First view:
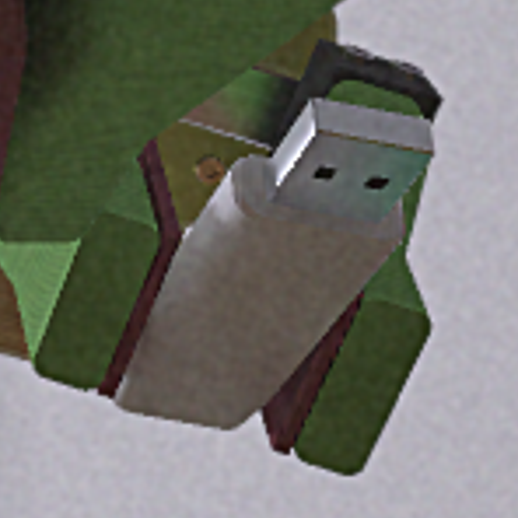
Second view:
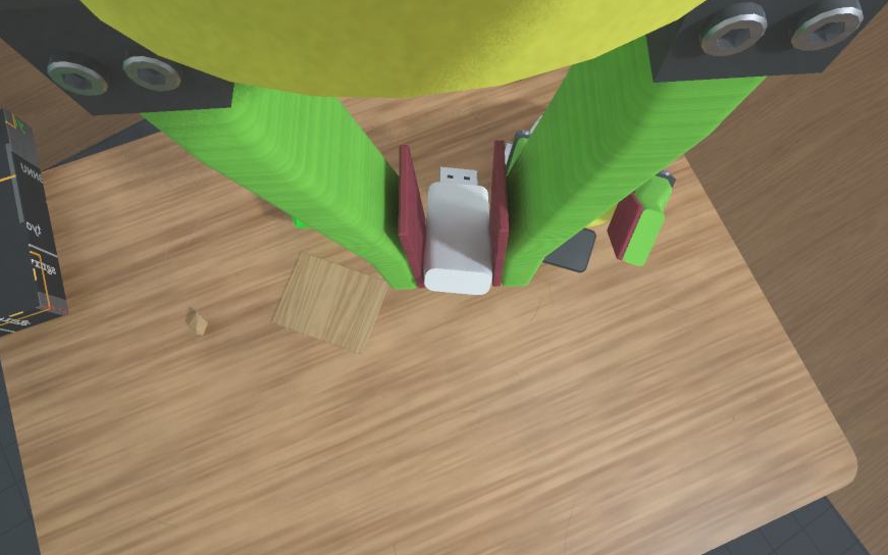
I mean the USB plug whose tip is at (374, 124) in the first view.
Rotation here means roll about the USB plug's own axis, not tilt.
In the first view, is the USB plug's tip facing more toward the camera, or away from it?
toward
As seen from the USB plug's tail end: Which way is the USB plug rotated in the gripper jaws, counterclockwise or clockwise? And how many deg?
clockwise, 9°
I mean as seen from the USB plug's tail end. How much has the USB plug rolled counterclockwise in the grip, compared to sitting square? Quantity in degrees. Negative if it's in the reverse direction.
-9
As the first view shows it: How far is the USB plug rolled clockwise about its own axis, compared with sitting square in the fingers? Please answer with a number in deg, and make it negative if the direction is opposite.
-9
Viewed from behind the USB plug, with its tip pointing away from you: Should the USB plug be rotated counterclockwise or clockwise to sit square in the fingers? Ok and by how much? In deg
counterclockwise, 9°
